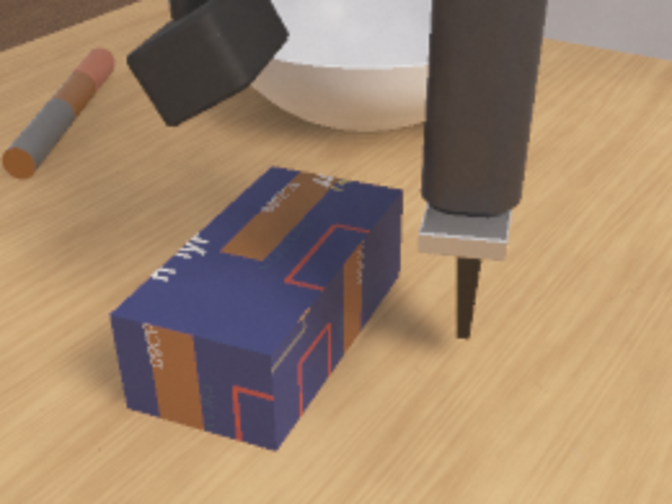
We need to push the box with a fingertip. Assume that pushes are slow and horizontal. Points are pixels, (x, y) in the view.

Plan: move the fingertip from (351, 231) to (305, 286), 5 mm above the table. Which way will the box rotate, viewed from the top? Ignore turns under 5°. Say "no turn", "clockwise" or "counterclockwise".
no turn
